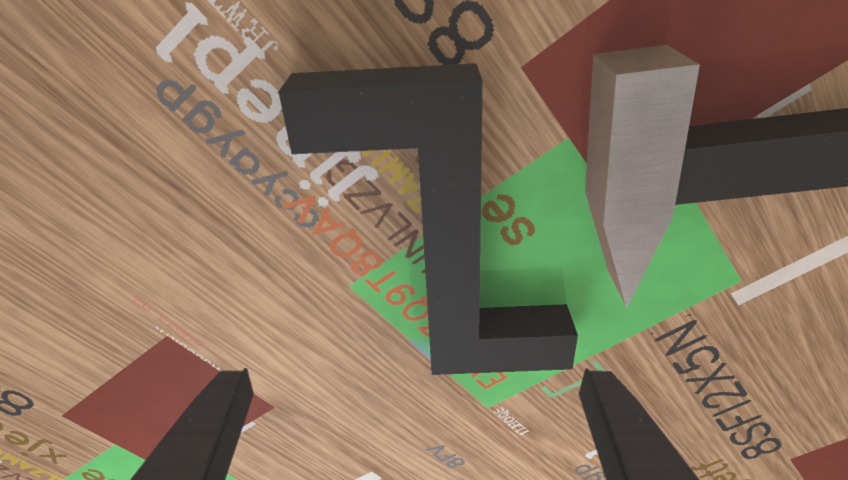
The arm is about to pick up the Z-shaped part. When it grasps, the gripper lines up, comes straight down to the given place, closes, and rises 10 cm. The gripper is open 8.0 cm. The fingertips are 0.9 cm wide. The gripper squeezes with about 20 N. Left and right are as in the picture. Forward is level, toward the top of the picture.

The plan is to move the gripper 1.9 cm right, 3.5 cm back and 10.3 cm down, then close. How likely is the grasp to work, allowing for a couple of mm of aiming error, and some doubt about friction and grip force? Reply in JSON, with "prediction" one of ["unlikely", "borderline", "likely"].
{"prediction": "likely"}

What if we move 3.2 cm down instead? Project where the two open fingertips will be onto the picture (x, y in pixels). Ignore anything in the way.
(280, 296) and (553, 296)

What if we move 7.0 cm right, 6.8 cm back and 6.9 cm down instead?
(487, 361) and (673, 361)

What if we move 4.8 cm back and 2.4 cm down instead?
(297, 422) and (538, 422)

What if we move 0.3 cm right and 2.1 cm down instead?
(283, 320) and (573, 321)

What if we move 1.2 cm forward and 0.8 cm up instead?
(230, 373) and (600, 373)

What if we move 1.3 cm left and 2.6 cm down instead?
(230, 309) and (512, 310)
